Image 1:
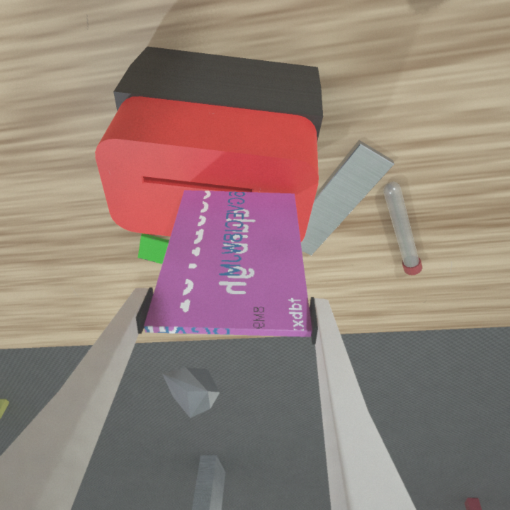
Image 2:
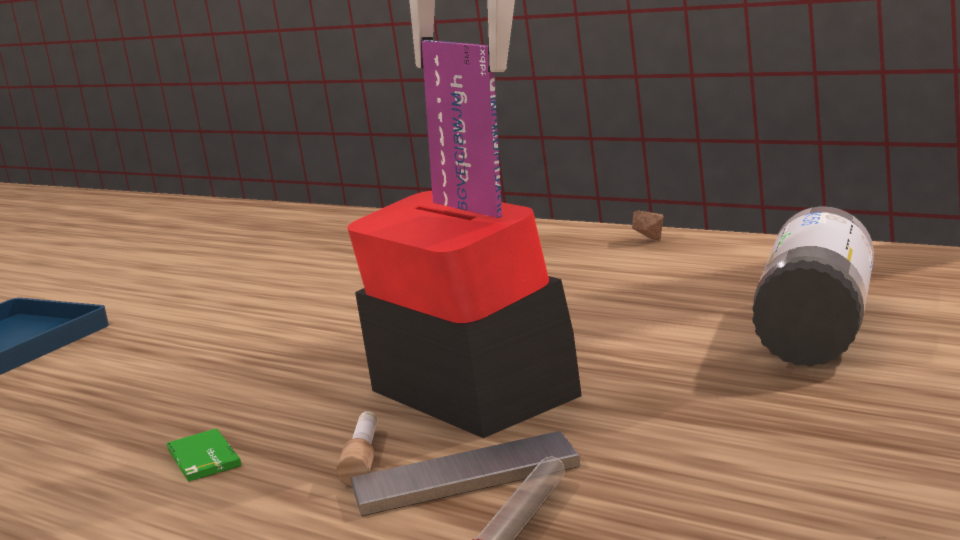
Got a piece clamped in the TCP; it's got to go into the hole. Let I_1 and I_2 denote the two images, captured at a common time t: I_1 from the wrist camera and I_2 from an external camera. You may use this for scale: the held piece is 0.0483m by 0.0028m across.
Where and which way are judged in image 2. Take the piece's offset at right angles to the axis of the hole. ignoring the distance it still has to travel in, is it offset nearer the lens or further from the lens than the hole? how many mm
nearer the lens, 16 mm
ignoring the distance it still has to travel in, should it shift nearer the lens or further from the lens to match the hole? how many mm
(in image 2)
further from the lens, 16 mm
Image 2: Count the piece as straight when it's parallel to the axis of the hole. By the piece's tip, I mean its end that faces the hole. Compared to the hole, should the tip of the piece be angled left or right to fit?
Right.
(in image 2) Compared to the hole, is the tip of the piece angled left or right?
Left.
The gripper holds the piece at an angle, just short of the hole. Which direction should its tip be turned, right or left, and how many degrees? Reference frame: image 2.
Right, 10.3 degrees
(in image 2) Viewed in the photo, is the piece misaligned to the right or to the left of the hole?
Right
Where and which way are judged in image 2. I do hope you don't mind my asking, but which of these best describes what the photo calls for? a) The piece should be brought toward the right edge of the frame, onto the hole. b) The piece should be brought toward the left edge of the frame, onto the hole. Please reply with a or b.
b
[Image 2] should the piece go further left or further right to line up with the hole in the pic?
further left
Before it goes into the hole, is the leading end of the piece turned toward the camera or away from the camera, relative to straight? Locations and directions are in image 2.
toward
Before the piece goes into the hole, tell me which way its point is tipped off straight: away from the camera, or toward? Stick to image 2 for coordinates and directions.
Toward
